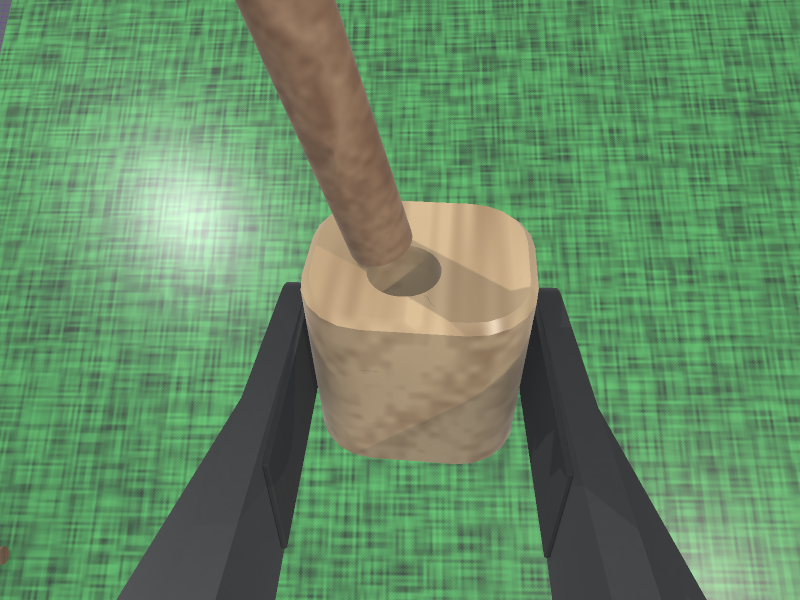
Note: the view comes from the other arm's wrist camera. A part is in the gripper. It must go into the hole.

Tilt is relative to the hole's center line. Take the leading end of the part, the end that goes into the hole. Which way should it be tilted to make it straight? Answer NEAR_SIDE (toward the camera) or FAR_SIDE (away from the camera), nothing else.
NEAR_SIDE

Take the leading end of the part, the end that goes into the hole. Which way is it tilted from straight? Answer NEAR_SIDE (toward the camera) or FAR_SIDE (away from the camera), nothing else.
FAR_SIDE

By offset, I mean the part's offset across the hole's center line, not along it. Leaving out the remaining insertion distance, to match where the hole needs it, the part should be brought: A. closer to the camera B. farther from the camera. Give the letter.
A

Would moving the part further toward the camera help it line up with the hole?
Yes

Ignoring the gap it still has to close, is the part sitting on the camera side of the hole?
No

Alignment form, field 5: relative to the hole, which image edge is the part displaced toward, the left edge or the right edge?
Left edge

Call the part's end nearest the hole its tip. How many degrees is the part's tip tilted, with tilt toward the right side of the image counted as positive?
13°
